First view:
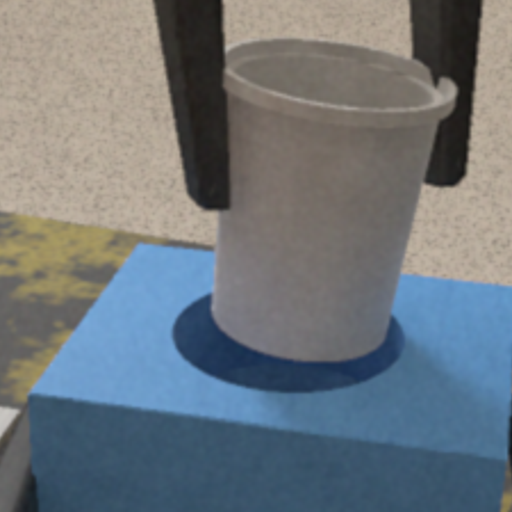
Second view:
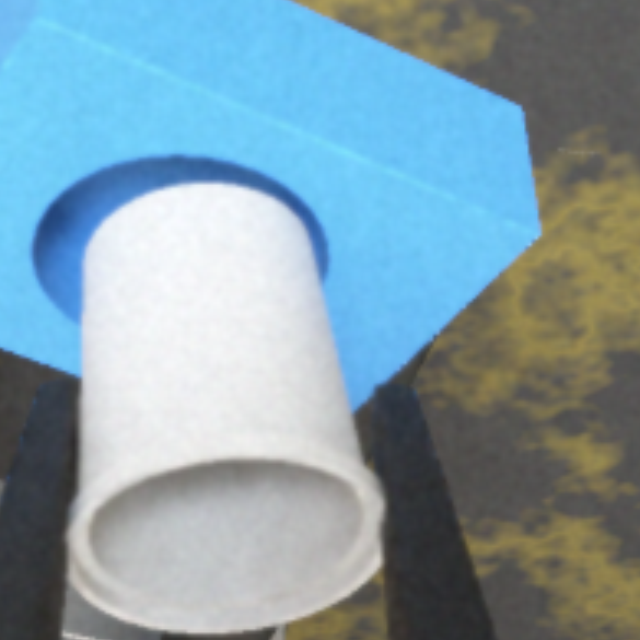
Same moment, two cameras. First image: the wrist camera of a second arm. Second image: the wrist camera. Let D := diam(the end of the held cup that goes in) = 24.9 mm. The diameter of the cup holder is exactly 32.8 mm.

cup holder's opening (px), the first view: [288, 332]
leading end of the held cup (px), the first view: [299, 317]
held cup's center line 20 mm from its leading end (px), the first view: [319, 186]
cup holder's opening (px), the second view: [180, 260]
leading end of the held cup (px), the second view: [197, 262]
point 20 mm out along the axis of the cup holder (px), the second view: [175, 405]
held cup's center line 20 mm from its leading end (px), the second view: [213, 410]
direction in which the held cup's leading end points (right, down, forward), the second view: [-0.07, -0.72, 0.69]
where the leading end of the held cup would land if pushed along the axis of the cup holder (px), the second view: [198, 252]
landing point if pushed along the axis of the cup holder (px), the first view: [298, 326]
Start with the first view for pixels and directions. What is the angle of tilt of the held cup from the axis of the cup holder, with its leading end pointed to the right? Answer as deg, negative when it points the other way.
-6
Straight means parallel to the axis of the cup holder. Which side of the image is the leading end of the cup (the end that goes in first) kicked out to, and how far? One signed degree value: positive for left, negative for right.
6°
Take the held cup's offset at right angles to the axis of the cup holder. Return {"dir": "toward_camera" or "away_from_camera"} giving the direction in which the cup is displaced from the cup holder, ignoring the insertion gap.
{"dir": "away_from_camera"}
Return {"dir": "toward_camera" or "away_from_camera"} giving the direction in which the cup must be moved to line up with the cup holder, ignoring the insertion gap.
{"dir": "toward_camera"}
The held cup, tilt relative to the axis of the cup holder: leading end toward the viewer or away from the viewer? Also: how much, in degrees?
1° toward
